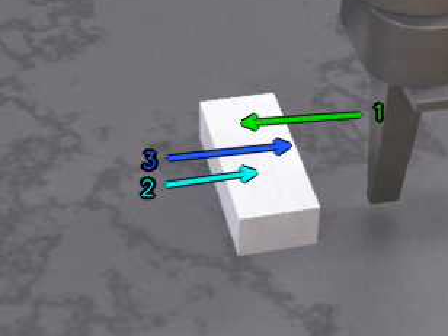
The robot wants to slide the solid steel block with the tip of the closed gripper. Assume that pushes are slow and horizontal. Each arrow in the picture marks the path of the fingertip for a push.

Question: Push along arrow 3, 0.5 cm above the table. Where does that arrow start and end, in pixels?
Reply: From (169, 158) to (288, 145)

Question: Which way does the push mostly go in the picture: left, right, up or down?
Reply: right

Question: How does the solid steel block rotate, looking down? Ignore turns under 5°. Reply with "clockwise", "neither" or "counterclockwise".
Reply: clockwise
